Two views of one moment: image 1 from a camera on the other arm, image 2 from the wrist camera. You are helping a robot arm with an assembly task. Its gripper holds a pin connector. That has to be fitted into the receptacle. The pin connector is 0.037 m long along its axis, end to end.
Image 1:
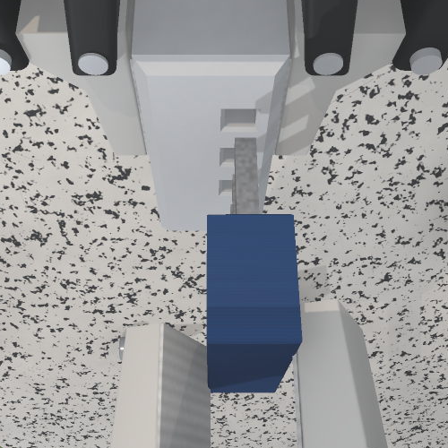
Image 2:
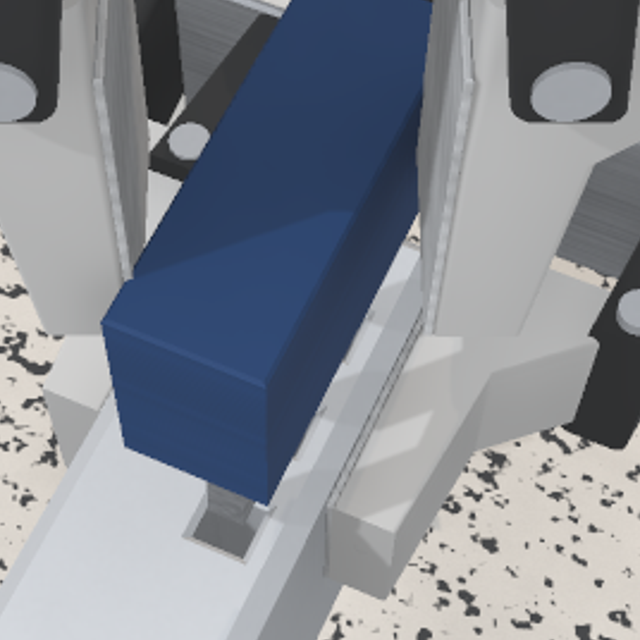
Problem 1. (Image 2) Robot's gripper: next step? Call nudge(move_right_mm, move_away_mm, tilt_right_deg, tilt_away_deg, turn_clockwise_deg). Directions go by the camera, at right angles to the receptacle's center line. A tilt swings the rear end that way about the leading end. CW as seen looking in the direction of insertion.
nudge(-0.6, 0.3, 0, 0, 0)
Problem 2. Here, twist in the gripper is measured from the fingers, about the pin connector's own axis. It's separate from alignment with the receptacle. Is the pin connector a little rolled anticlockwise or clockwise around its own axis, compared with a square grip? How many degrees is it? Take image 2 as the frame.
24° clockwise
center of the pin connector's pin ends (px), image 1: [241, 179]
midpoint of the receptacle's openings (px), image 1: [237, 157]
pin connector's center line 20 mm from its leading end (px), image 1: [244, 277]
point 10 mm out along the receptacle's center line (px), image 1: [238, 203]
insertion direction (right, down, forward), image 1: [0.00, -0.90, 0.43]
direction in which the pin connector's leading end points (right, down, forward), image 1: [0.00, -0.90, 0.43]
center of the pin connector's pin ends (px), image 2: [288, 399]
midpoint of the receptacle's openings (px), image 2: [281, 420]
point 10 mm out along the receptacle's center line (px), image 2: [281, 369]
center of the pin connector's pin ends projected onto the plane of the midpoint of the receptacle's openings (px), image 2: [288, 423]
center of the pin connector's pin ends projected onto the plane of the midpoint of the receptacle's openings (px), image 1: [241, 157]
